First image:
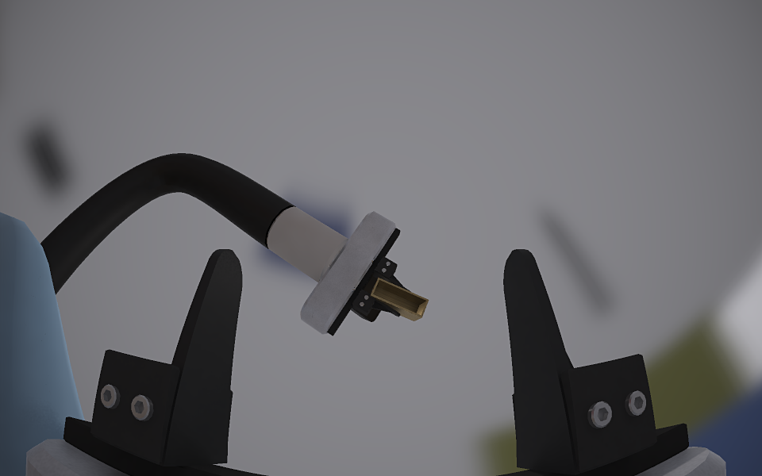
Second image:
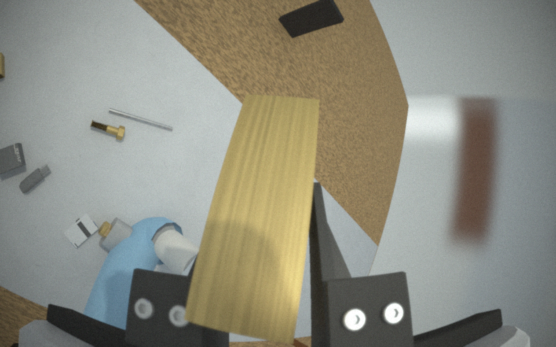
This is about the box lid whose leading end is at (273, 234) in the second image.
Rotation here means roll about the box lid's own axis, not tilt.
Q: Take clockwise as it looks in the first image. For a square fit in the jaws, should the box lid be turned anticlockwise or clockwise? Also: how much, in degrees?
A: Clockwise, 9°

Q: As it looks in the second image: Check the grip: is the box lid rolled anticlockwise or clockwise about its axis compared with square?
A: Clockwise

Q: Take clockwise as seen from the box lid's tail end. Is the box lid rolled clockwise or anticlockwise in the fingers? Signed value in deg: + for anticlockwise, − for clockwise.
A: -9

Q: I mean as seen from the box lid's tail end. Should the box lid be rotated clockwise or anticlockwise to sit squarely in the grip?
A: Anticlockwise
